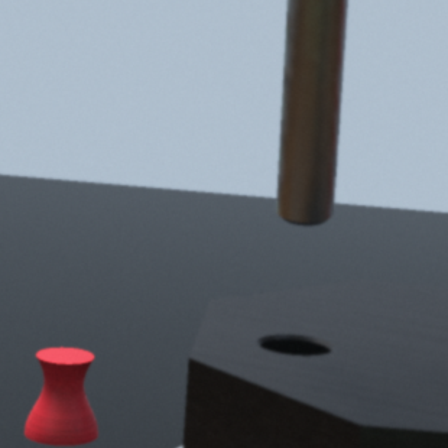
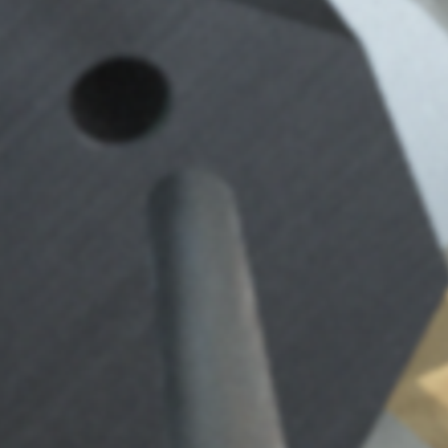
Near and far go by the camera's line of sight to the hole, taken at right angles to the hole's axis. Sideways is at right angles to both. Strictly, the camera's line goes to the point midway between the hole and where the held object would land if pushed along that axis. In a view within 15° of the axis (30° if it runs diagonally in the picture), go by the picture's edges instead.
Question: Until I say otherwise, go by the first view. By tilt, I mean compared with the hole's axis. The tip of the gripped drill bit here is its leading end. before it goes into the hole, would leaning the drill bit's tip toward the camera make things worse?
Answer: no
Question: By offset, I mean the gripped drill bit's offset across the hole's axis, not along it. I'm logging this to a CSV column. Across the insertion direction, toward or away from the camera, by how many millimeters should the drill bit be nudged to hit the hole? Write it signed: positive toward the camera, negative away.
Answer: 3.2
